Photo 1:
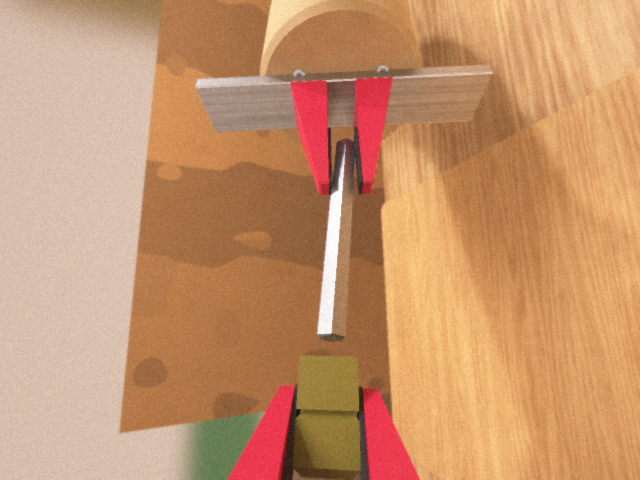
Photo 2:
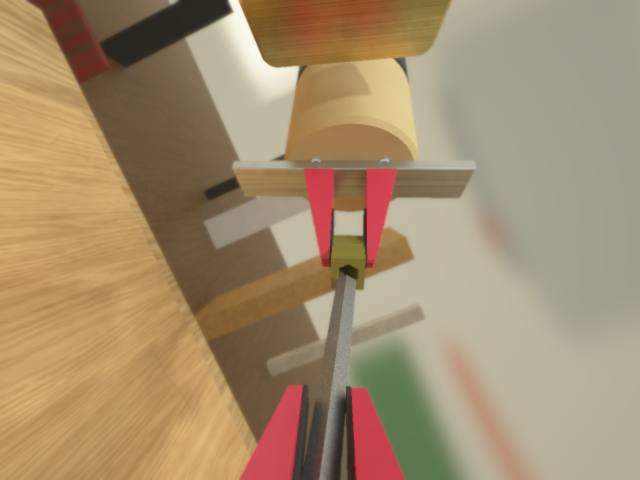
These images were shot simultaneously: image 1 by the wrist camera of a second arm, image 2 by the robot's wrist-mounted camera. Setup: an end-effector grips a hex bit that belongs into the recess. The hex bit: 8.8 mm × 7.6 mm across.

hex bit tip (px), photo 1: (331, 338)
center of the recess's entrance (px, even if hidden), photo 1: (329, 361)
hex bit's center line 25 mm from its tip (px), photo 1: (337, 258)
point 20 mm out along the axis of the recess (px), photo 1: (330, 289)
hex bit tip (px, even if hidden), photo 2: (346, 283)
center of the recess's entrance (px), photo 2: (347, 274)
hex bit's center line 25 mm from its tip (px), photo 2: (341, 326)
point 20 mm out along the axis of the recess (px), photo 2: (347, 304)
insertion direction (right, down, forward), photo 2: [0.09, -0.45, 0.89]
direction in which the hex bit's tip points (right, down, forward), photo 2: [0.15, -0.45, 0.88]
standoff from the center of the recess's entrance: 5.8 mm
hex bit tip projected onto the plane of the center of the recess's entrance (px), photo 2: (346, 275)
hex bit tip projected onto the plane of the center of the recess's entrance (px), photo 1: (331, 361)
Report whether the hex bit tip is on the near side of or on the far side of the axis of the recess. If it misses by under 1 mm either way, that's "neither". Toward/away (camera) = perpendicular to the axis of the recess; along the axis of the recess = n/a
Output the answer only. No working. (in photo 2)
neither
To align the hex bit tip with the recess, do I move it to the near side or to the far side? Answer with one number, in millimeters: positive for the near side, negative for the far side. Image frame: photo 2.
0.5
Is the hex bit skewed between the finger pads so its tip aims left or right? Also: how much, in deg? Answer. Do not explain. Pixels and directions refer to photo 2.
right, 6 degrees
